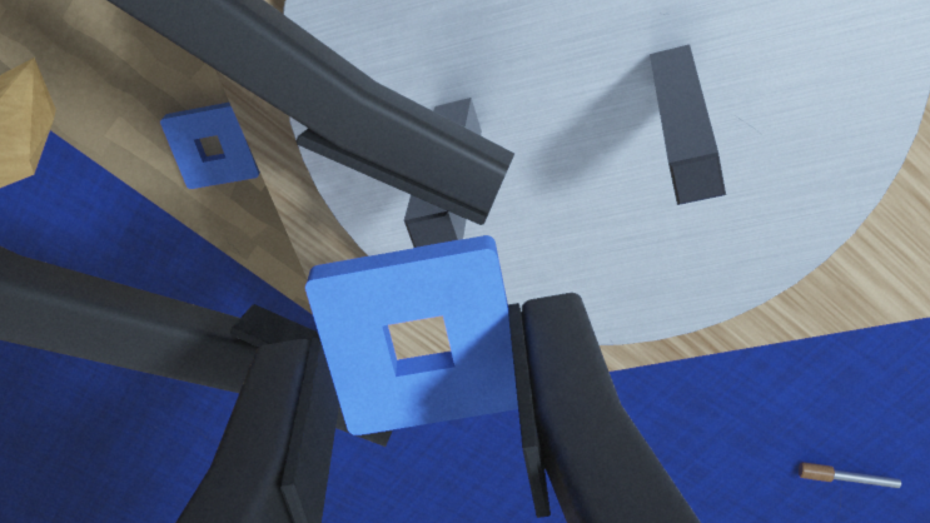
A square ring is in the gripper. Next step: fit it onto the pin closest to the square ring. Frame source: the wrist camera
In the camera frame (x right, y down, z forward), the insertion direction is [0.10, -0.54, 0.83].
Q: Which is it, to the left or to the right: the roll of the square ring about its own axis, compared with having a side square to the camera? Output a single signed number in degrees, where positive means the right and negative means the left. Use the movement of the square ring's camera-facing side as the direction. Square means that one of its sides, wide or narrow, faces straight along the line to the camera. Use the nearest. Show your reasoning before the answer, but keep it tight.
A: Across its leading end, its midline runs from [330, 345] to [510, 314]
Square to the camera, that would run from [328, 325] to [511, 334]
So it's rolled about 15° to the left
=> -15

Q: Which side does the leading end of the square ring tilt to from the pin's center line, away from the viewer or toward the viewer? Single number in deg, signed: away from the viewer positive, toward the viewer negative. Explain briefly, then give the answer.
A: If it were straight, the square ring would be seen about 37° from end-on
It's seen about 31° from end-on
Its tail end leans 37 - 31 = 6° toward the viewer, so its leading end points away from the viewer
=> 6

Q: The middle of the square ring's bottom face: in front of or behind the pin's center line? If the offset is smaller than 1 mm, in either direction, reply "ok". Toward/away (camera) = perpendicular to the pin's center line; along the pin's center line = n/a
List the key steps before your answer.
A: Leading end at [419, 330], pin at [432, 236]
Gap along the axis ≈ 38.1 mm
Pushed straight on, it lands at [443, 216]
Its miss has a component of 22.9 px toward the viewer
Scale that way ≈ 4.32 px/mm
Offset = 22.9 / 4.32 = 5.3 mm
=> in front

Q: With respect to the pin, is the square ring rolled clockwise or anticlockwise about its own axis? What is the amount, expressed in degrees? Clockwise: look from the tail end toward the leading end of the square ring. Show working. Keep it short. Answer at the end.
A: Across its leading end, its midline runs from [330, 345] to [510, 314]
Matched to the pin, that would run from [333, 352] to [508, 307]
So it's rolled about 5° clockwise
=> clockwise, 5°

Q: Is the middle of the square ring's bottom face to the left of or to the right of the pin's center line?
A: right

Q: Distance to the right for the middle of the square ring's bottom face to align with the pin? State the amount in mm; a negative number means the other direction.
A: -1.4
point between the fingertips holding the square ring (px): [422, 350]
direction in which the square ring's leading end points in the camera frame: [0.00, -0.47, 0.88]
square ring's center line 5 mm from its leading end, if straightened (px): [415, 348]
